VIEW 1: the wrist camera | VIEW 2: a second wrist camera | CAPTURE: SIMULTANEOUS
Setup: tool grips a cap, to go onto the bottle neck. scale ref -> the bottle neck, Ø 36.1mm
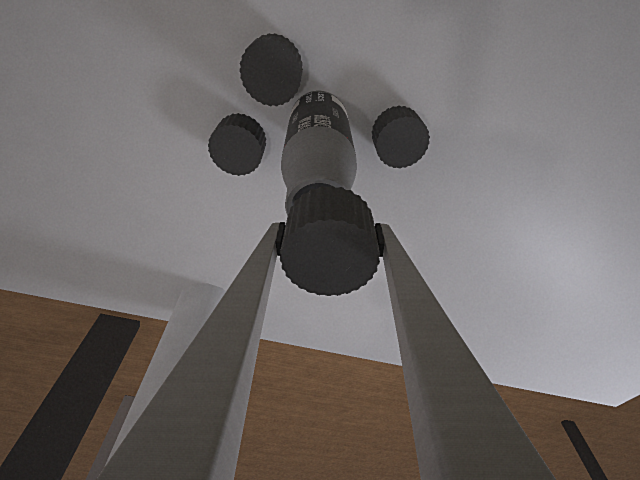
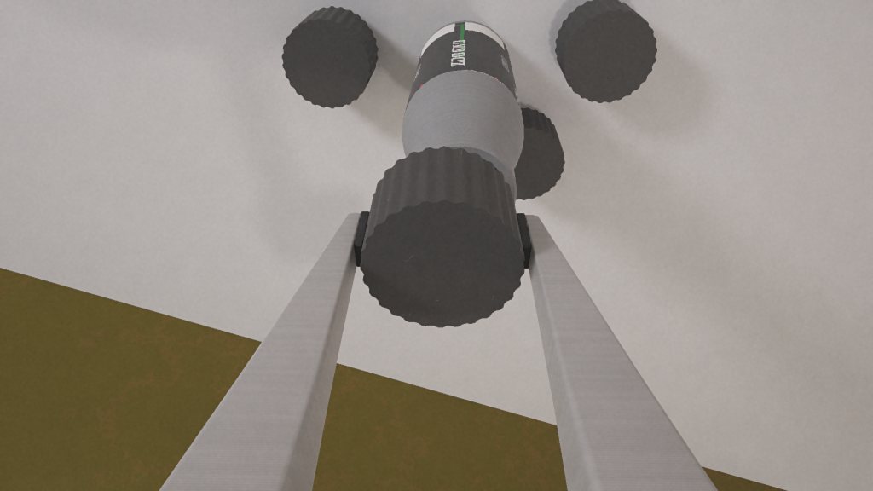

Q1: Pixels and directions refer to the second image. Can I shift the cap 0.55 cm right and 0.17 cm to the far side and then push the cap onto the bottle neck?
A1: Not yet. Swing the cap's back end 2.0 degrees left, pivoting on its leading end. Then make that move, and guide it straight on.
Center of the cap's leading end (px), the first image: [330, 224]
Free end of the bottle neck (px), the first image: [319, 207]
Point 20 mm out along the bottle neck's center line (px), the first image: [319, 230]
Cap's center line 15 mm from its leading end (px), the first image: [329, 242]
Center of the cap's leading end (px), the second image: [442, 210]
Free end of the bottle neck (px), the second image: [461, 195]
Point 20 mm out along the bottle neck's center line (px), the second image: [460, 229]
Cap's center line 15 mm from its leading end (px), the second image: [442, 240]
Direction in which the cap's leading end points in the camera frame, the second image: [0.02, -0.60, 0.80]
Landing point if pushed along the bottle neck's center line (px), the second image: [444, 190]
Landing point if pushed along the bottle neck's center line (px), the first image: [329, 210]
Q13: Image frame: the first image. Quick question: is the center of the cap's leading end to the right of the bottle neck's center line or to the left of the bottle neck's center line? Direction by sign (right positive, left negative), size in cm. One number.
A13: 0.54
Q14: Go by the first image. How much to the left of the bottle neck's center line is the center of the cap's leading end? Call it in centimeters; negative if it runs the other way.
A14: -0.54
